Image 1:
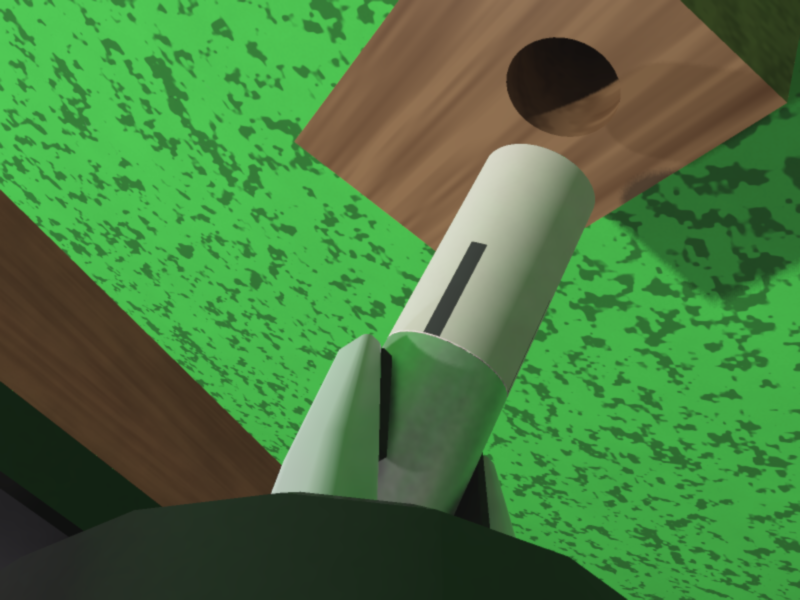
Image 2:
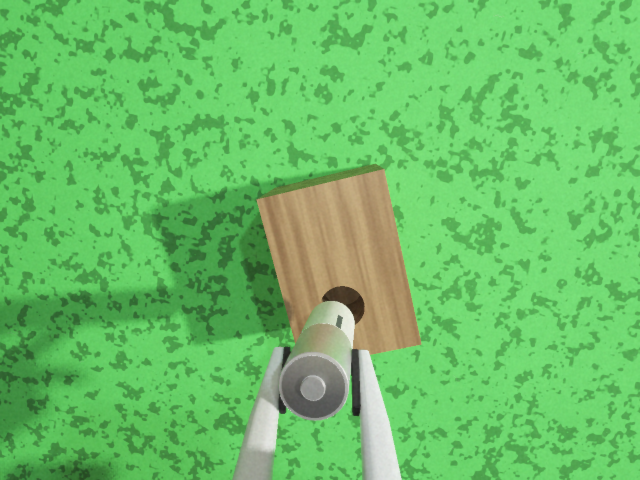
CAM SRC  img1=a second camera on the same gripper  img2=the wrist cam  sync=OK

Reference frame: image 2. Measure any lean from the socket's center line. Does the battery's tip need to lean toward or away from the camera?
It needs to lean toward the camera.
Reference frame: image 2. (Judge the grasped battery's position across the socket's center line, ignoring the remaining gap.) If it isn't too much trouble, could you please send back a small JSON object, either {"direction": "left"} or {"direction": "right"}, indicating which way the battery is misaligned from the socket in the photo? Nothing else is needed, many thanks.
{"direction": "left"}
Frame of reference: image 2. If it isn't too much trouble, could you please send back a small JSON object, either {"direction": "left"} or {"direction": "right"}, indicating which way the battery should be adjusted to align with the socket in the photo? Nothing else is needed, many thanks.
{"direction": "right"}
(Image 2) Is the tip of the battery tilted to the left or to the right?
The tip is tilted to the right.
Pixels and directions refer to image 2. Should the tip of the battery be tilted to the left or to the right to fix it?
The tip should be tilted to the left.
